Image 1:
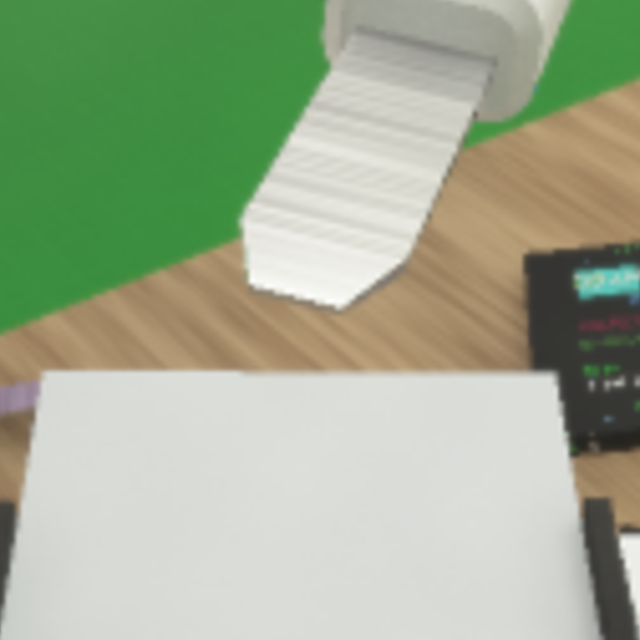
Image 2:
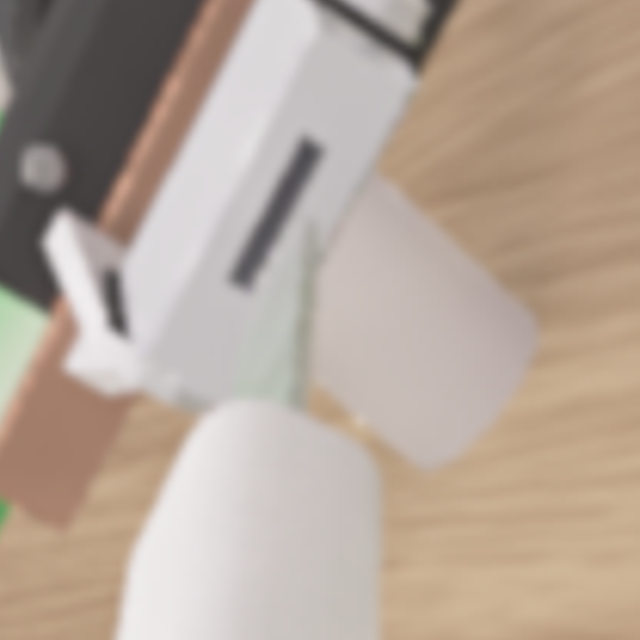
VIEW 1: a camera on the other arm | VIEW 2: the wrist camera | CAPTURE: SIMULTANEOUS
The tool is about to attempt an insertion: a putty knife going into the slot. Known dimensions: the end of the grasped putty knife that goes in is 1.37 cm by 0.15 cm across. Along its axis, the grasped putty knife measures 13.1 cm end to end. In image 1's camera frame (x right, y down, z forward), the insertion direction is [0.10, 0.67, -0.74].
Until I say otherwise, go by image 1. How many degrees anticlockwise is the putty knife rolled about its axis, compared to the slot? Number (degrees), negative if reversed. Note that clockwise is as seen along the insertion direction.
4.9
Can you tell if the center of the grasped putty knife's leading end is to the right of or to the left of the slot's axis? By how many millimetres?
0 mm
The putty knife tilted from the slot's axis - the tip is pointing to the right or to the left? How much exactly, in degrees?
left, 16.6°
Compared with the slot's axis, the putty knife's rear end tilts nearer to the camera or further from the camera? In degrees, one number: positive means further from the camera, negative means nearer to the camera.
0.3
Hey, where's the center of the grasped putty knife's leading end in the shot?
(294, 299)
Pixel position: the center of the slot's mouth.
(291, 424)
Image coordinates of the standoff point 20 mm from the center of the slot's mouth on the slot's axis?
(291, 265)
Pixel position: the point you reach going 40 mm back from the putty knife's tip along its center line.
(418, 65)
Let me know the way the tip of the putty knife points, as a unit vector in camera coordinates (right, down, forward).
[-0.19, 0.64, -0.75]
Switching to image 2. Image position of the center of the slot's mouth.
(275, 215)
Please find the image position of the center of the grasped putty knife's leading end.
(283, 248)
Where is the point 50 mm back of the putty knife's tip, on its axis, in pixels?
(251, 568)
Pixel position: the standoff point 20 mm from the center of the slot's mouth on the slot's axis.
(295, 262)
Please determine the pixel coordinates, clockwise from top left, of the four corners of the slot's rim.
(302, 133), (327, 149), (249, 295), (224, 280)
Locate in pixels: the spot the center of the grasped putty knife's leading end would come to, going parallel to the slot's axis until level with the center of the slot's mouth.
(269, 215)
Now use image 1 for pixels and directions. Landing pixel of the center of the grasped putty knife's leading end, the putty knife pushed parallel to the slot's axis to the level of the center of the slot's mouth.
(294, 418)
